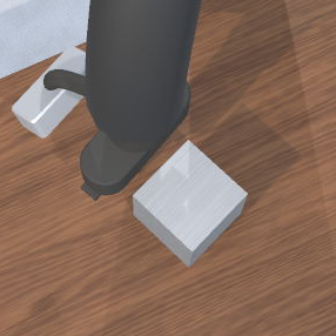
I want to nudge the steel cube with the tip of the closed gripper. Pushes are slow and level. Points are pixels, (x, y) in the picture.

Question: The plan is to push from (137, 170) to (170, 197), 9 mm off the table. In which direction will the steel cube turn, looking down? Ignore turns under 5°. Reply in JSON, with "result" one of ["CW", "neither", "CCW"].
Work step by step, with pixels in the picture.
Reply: In the picture, it goes mostly right.
The center of mass is at (188, 204). Projected to the push's height, it's at (187, 211).
The push's line passes through the center of mass.
Pushing right, through the center of mass, slides it with almost no turn.
Answer: {"result": "neither"}
